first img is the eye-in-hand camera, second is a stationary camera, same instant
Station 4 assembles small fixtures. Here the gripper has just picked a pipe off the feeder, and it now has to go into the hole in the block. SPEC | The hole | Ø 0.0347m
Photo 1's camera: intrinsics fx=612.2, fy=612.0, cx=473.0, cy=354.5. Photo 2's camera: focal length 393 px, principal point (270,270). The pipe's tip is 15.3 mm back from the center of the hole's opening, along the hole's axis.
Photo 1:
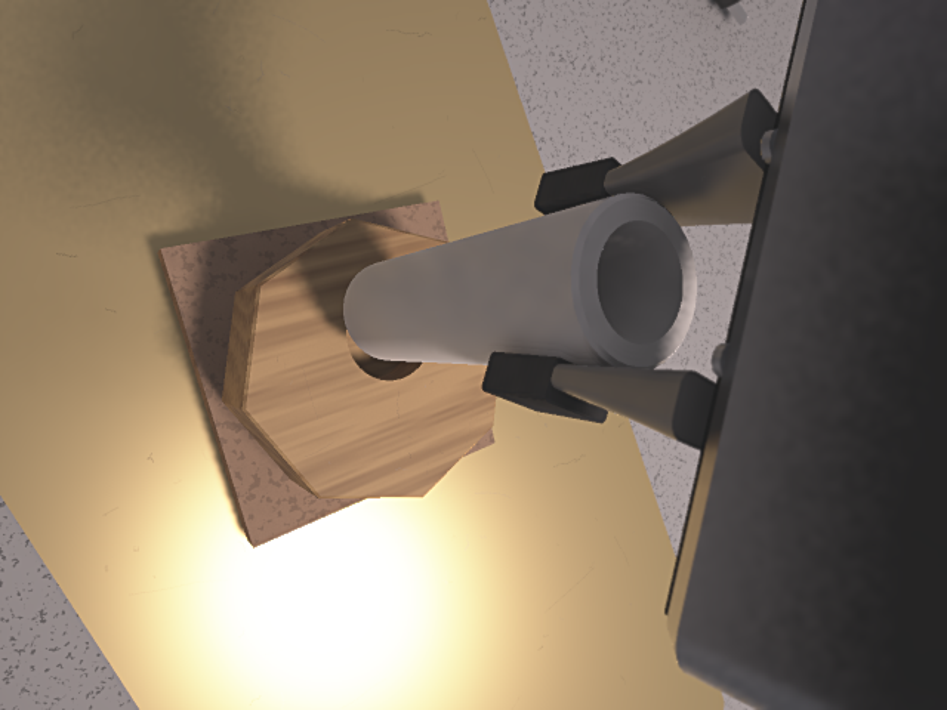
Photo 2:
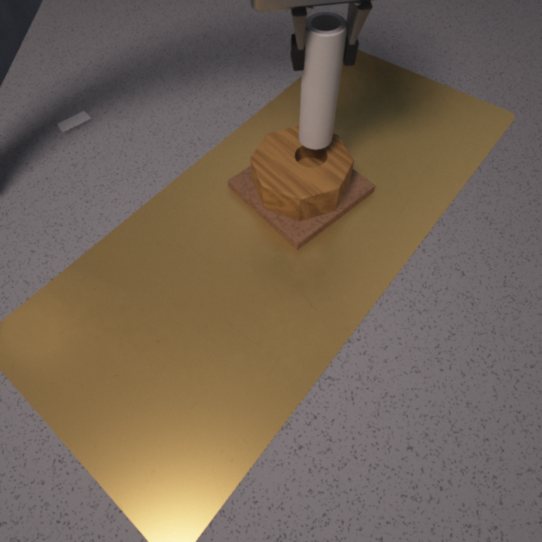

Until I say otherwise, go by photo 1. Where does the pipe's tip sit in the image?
(390,311)

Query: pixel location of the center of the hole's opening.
(390,334)

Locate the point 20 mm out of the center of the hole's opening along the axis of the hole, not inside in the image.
(414,334)

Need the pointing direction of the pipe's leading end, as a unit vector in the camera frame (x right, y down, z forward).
[-0.54, -0.01, 0.84]

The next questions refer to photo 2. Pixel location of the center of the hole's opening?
(310,155)

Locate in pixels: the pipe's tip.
(315,137)

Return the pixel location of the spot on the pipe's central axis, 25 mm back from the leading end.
(317,117)

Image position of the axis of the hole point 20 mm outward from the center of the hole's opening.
(312,140)

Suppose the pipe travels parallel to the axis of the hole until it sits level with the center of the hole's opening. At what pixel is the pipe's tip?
(314,149)

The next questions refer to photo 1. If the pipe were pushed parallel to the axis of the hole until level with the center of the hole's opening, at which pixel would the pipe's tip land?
(372,312)

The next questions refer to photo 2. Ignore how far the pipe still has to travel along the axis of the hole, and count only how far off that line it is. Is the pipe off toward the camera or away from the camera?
away from the camera

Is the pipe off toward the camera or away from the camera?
away from the camera
